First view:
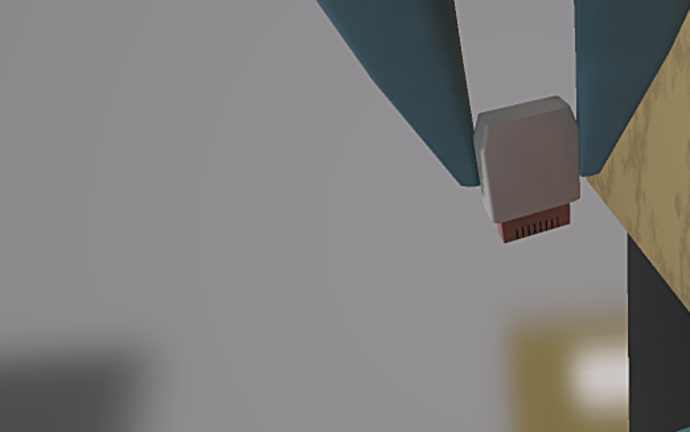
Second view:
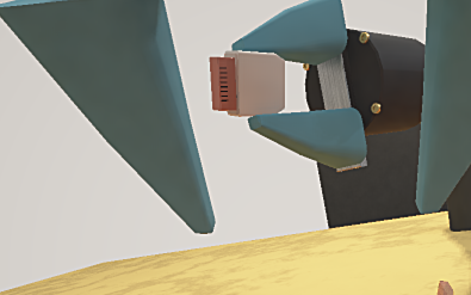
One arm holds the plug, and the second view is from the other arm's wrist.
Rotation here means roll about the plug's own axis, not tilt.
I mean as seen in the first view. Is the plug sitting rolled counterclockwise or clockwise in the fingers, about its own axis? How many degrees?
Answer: Counterclockwise, 18°
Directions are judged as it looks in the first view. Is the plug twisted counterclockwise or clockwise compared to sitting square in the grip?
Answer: Counterclockwise
